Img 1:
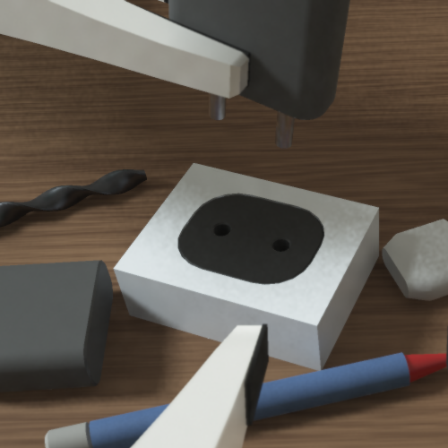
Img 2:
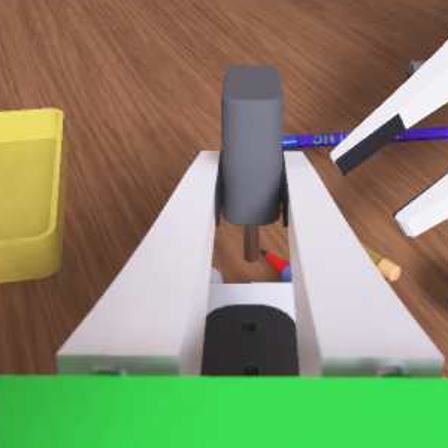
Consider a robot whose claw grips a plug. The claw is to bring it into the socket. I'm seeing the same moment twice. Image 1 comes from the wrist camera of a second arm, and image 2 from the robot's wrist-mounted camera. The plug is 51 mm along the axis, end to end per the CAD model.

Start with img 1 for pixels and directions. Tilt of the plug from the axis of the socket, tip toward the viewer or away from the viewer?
away
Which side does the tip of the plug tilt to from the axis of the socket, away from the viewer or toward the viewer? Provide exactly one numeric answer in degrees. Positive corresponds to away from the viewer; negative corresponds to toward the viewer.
5
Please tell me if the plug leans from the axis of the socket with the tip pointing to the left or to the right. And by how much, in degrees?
left, 9 degrees
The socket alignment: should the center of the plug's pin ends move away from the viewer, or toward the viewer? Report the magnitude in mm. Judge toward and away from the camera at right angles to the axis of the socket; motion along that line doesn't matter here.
away, 2 mm
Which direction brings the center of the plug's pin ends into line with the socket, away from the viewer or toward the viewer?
away
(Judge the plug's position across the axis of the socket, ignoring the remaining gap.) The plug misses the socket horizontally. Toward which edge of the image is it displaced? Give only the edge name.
right
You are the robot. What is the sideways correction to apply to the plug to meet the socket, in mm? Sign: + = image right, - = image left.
-4 mm
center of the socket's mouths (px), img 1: [251, 236]
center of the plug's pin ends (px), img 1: [250, 129]
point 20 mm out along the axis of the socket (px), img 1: [242, 183]
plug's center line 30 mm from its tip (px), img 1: [255, 27]
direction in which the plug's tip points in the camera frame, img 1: [-0.15, 0.57, 0.81]
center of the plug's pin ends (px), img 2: [251, 244]
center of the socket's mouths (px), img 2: [249, 347]
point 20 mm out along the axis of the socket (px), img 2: [250, 301]
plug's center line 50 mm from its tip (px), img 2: [252, 82]
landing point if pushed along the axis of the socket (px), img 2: [248, 336]
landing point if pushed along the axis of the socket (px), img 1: [265, 240]
